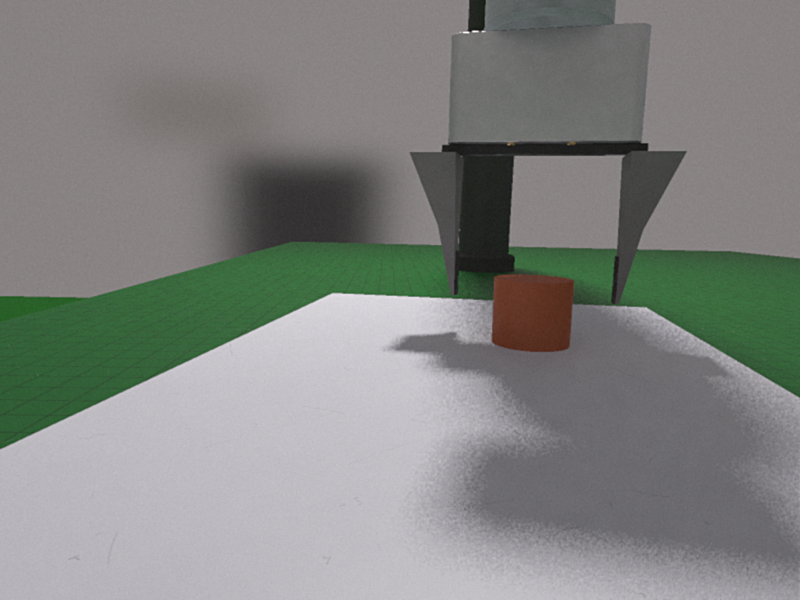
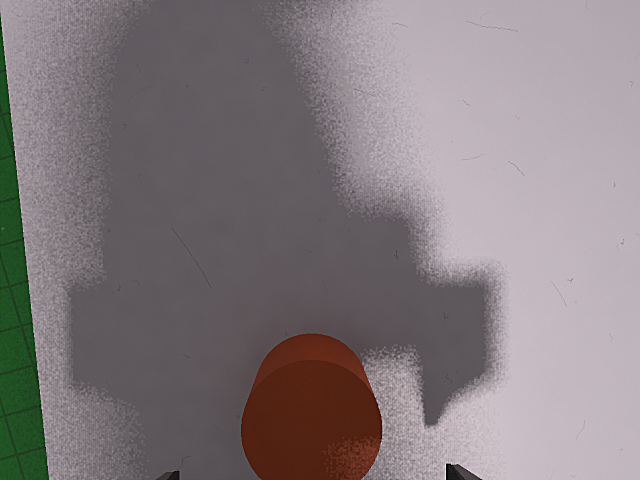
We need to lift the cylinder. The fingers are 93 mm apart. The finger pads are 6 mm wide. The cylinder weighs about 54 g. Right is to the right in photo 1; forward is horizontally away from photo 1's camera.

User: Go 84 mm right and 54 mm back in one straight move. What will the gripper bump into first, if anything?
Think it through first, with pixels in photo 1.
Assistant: Path of the gripper's tip: (532, 298) to (715, 317)
Height above the table: 23 mm to 23 mm
After 28 mm, a finger hits the cylinder at (497, 275).
Answer: The cylinder
